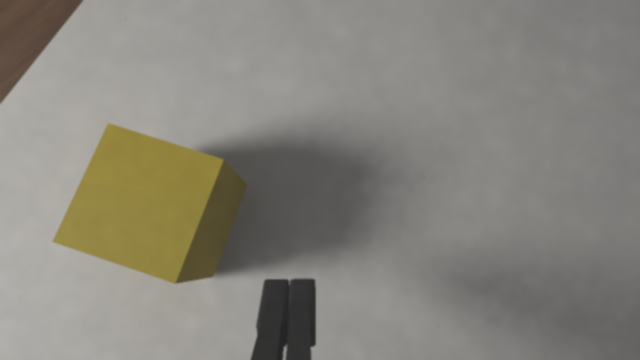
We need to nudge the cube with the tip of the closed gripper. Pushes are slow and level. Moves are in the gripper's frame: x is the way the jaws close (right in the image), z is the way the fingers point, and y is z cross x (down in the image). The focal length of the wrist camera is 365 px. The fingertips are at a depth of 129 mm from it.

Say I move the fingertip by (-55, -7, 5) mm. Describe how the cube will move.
It slides, and turns clockwise by about 35° (seen from above).

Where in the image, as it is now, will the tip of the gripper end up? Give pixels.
(136, 266)

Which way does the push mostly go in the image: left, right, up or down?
left

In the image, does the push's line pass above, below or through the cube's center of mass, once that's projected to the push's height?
Below it

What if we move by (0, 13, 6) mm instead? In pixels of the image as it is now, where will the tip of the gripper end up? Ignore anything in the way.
(292, 304)

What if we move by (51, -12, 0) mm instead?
(440, 260)

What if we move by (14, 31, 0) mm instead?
(329, 348)

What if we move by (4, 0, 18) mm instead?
(302, 257)

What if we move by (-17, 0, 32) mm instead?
(255, 236)

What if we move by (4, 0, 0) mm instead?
(301, 289)

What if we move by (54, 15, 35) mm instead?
(414, 258)

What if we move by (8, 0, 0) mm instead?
(311, 289)
